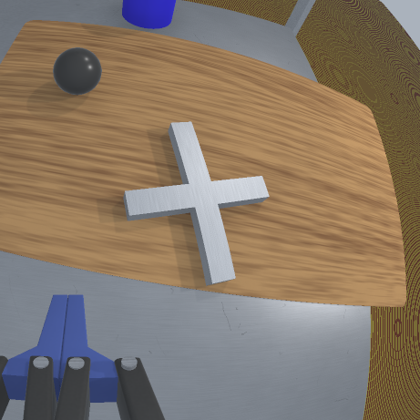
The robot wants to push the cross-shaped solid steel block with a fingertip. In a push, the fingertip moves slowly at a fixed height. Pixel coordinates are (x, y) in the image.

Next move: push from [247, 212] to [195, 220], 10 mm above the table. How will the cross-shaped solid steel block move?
It slides, and turns clockwise by about 20° (seen from above).
